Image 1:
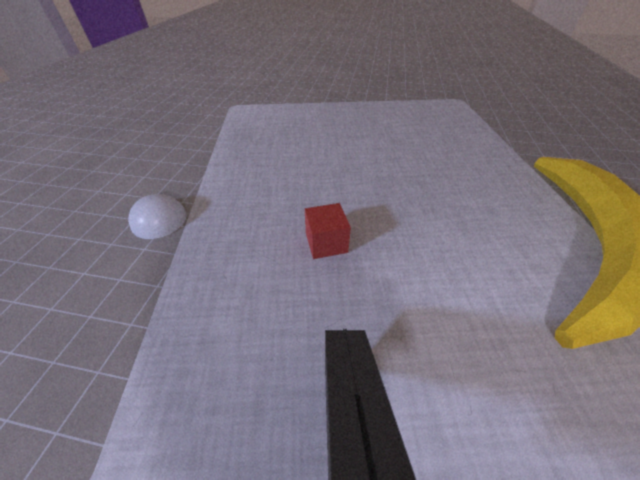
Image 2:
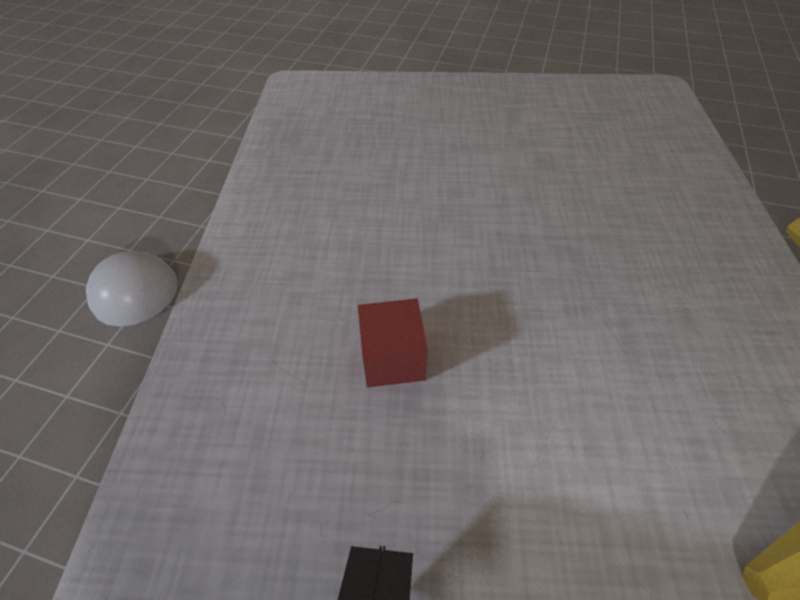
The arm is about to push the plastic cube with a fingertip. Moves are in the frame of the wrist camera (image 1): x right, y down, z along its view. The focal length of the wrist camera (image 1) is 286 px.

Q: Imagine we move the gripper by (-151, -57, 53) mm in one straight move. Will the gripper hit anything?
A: No

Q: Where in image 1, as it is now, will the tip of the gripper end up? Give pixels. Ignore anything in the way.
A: (87, 224)

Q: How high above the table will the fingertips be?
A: 17 mm

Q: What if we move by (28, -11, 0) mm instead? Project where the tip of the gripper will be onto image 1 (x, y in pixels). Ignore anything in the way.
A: (411, 326)

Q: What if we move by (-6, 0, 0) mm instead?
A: (329, 353)

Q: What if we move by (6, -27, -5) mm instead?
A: (360, 290)
